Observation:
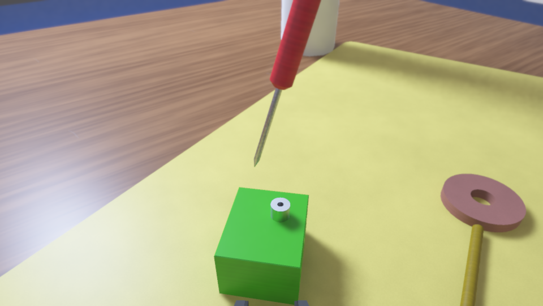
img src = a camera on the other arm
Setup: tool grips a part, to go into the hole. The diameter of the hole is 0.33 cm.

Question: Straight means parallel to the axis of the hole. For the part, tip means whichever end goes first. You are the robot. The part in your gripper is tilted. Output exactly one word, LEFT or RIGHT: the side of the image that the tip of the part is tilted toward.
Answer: LEFT

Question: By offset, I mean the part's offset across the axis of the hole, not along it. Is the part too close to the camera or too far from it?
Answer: Too close

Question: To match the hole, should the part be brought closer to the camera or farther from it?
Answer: Farther

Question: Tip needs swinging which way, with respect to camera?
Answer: Away from the camera.

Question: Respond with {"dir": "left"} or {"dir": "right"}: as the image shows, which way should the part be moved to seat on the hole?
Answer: {"dir": "right"}
